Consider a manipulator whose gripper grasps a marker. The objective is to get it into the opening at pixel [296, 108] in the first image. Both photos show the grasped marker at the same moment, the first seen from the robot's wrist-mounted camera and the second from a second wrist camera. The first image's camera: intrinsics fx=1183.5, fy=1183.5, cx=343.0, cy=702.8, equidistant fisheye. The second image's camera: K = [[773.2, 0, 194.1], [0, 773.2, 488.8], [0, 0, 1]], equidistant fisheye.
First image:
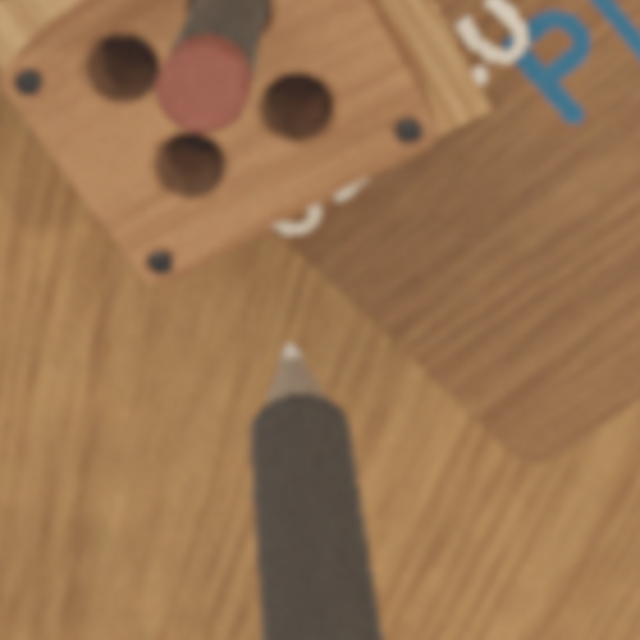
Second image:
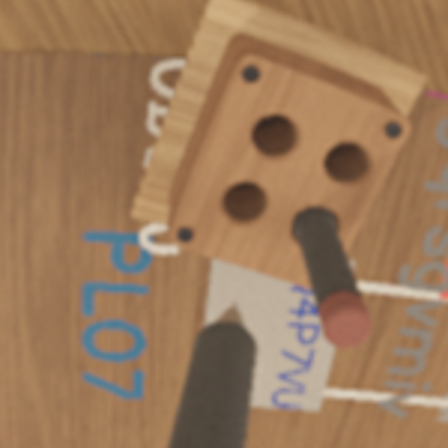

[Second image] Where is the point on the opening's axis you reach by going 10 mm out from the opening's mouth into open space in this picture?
(247, 216)

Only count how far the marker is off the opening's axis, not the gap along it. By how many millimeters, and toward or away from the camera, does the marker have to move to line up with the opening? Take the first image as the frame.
12.3 mm toward the camera.

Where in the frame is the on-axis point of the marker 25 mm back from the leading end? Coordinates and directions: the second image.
(222, 363)

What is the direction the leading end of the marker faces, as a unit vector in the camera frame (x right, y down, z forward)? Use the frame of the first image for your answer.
[-0.10, -0.80, 0.60]

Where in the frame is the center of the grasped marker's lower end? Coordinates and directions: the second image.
(234, 304)

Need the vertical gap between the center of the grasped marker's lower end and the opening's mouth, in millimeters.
77.6

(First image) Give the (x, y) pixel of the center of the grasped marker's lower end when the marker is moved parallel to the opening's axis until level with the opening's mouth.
(298, 166)

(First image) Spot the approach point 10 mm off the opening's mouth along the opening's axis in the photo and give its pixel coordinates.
(295, 123)

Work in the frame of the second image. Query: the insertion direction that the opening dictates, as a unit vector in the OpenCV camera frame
[-0.01, -0.71, 0.71]

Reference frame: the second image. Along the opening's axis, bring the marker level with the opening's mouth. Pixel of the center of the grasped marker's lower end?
(219, 177)

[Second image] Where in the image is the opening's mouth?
(245, 203)

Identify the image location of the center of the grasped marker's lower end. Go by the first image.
(290, 348)

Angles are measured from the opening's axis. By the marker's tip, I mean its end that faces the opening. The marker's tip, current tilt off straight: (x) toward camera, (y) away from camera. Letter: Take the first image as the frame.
x

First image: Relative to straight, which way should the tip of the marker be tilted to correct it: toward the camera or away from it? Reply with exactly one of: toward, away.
away

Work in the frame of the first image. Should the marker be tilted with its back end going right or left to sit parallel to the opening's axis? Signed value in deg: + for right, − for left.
-5
